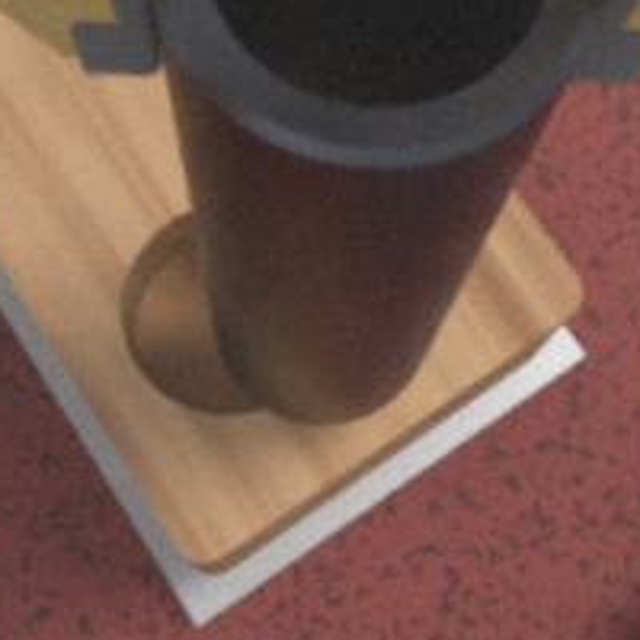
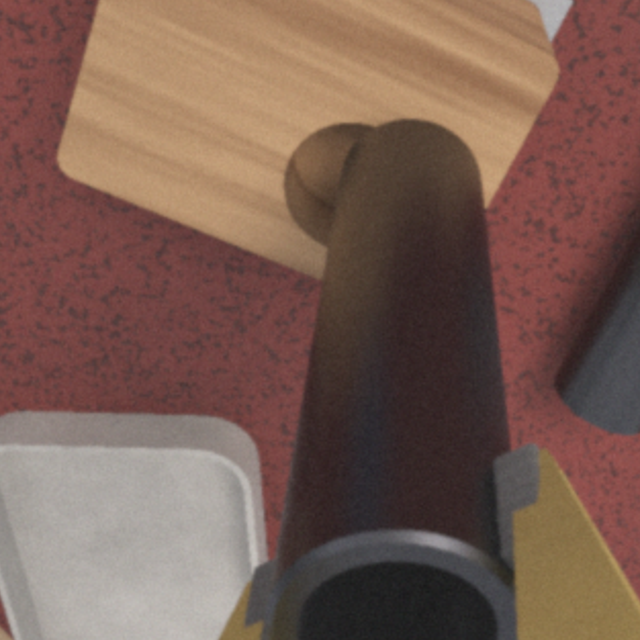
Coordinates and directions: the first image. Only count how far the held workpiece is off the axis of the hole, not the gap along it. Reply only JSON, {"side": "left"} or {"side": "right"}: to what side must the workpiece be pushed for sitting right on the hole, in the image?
{"side": "left"}
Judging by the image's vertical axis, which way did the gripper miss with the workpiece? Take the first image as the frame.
Down
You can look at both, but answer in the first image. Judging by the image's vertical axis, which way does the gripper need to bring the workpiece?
Up
